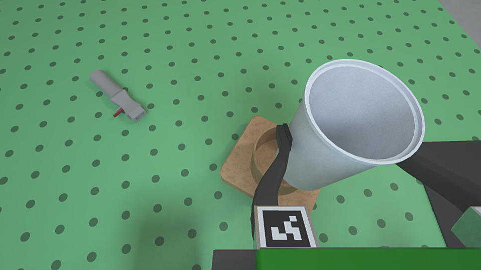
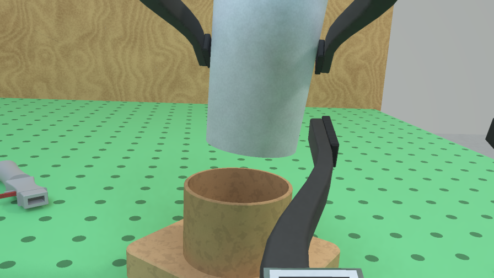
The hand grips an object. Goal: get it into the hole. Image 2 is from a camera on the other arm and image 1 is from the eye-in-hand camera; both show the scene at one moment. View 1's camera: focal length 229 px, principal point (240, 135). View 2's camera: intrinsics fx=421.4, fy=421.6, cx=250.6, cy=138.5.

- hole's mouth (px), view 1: (286, 153)
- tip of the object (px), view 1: (304, 161)
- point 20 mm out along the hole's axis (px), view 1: (291, 143)
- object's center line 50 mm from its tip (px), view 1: (340, 127)
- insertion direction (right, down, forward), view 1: [-0.02, 0.42, 0.91]
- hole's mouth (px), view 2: (238, 183)
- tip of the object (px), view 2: (251, 144)
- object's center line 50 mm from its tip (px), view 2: (266, 27)
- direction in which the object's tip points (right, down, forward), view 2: [-0.13, 0.96, 0.24]
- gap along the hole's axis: 24.1 mm
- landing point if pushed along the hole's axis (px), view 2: (248, 195)
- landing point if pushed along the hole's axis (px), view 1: (295, 171)
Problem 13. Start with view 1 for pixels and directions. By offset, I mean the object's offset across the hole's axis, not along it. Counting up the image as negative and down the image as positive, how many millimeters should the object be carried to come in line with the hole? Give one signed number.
-14.6 mm
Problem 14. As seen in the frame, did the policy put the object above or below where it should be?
Below
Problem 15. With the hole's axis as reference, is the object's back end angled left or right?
right
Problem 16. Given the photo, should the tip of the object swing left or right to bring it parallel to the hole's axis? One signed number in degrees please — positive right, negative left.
4.4
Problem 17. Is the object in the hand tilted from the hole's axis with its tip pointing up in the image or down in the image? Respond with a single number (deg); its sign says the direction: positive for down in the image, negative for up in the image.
0.2
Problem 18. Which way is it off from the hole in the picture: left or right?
Right
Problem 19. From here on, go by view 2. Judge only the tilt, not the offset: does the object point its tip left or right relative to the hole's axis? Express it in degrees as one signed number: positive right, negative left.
-4.4
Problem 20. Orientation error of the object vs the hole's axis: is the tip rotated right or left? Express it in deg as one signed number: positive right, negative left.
-4.4
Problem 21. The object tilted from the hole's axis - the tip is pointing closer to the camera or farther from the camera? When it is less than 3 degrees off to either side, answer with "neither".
neither
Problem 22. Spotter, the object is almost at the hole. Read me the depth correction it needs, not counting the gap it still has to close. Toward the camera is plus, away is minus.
-15.1 mm
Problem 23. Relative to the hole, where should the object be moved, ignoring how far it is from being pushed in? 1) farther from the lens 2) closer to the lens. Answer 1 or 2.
1
